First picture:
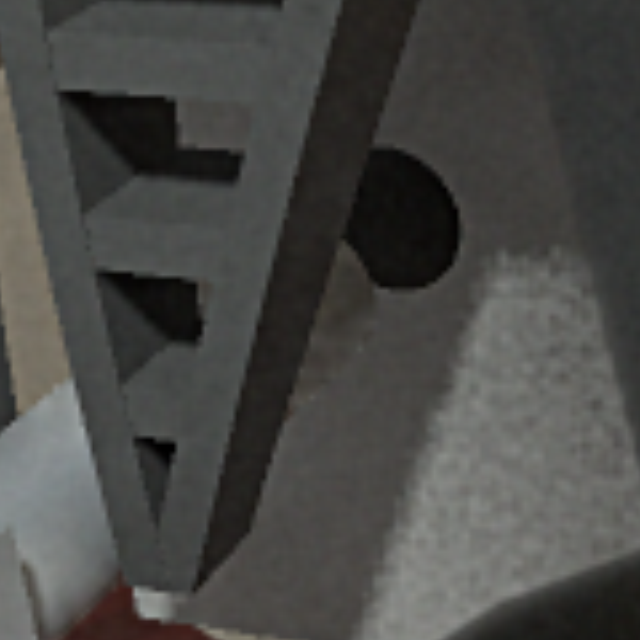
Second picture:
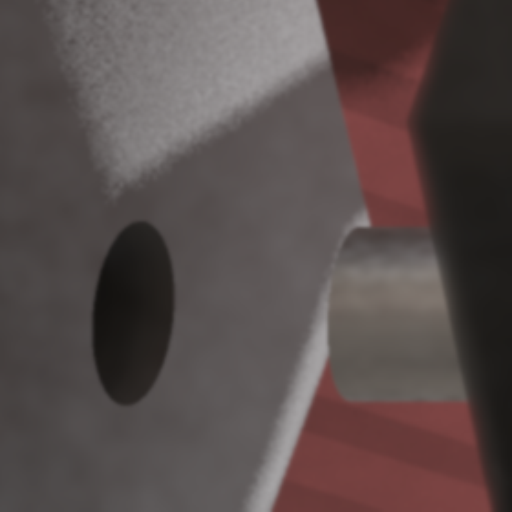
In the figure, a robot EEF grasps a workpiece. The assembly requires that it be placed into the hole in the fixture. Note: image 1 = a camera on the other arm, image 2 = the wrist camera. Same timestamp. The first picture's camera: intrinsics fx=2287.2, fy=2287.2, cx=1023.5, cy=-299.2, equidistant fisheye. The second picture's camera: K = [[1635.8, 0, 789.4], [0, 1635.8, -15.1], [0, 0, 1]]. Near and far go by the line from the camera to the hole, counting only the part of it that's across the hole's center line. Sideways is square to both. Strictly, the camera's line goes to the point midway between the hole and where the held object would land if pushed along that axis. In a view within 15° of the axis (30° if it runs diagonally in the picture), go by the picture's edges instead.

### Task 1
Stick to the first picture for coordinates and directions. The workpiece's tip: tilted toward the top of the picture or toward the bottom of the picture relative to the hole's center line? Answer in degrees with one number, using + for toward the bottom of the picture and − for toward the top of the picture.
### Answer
0
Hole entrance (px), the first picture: (389, 219)
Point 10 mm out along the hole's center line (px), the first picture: (336, 265)
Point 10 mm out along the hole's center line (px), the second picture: (276, 312)
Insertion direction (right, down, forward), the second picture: [-1.00, 0.01, 0.06]

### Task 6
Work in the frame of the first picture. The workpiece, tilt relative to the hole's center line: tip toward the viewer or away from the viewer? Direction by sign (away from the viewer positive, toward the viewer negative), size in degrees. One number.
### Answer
0
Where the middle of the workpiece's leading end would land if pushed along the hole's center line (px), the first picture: (389, 219)
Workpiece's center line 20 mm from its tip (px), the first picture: (177, 404)
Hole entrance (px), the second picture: (135, 312)
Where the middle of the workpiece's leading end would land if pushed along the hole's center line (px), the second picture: (135, 312)
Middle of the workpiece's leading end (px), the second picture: (356, 312)

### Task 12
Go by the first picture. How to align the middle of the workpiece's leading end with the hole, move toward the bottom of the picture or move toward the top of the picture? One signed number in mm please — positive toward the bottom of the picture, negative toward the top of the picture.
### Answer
0
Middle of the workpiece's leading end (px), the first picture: (305, 293)
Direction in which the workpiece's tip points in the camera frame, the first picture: [0.16, -0.15, 0.98]
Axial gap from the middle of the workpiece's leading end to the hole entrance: 16 mm
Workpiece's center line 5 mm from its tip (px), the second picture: (427, 313)
